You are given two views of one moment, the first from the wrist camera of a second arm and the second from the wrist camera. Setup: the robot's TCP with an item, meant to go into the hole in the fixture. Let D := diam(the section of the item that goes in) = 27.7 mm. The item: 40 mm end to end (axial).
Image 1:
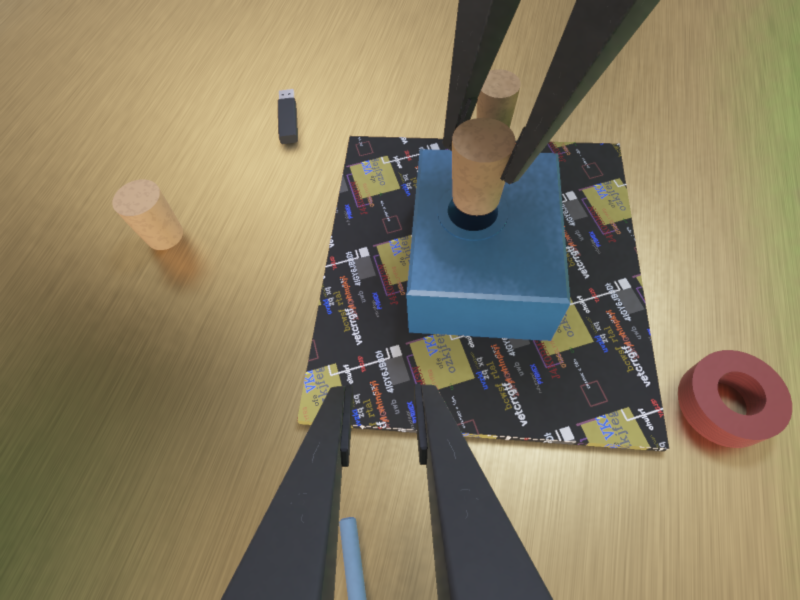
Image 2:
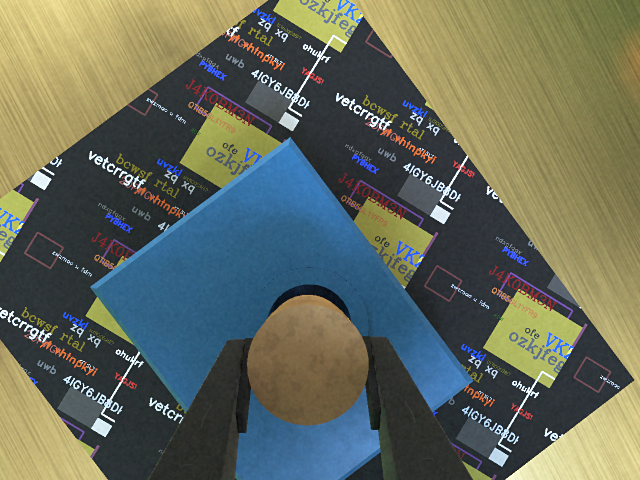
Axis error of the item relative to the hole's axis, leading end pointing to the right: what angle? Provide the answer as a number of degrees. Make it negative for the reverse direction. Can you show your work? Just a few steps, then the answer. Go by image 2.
Leading end at [307, 335]
30 mm back along its center line: [307, 356]
If it were straight, that would be at [306, 354]
The difference has a component of 1.0 px to the right
At about 3.87 px/mm, that's 1.0 / 3.87 = 0.3 mm
Its tail end leans asin(0.3 / 30) = 1° that way, so its leading end points to the left
Final answer: -1

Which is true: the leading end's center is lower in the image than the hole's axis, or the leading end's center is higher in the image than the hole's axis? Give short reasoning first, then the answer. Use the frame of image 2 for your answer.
Leading end at [307, 335], hole at [309, 326]
Gap along the axis ≈ 11.2 mm
Pushed straight in, it lands at [307, 329]
Its miss has a component of 2.9 px toward the bottom of the picture
Scale that way ≈ 3.05 px/mm
Offset = 2.9 / 3.05 = 1.0 mm
Final answer: lower

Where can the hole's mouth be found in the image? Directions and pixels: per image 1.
[472, 210]

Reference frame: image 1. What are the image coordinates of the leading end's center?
[476, 196]

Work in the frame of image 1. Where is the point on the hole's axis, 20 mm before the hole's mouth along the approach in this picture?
[475, 186]

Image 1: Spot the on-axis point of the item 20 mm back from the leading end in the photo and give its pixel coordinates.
[479, 170]

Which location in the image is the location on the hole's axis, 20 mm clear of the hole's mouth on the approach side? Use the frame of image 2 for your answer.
[308, 337]

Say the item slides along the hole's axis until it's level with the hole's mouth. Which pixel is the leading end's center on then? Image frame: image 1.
[474, 210]

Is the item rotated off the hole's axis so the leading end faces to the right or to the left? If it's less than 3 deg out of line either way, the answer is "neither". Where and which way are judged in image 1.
neither

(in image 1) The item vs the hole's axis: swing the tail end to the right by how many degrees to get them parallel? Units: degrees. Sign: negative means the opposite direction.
0
